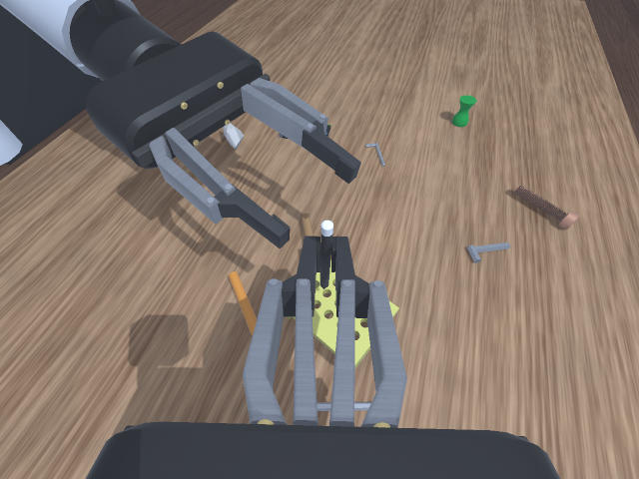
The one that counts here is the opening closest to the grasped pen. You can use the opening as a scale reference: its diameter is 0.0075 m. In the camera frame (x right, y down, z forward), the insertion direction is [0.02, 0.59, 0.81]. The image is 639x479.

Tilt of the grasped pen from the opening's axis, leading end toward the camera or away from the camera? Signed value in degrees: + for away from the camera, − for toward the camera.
2.3
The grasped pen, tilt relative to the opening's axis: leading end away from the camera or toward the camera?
away
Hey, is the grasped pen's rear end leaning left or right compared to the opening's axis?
right
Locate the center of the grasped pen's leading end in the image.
(324, 289)
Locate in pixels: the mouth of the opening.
(326, 293)
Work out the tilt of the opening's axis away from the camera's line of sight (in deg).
26.3°
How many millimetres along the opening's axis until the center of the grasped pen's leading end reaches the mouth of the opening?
8.7 mm
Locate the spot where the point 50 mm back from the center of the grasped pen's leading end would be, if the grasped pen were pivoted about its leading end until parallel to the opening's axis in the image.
(323, 254)
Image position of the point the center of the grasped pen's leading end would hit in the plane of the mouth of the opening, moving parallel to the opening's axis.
(324, 294)
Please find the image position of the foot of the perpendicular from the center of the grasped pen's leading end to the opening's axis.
(326, 288)
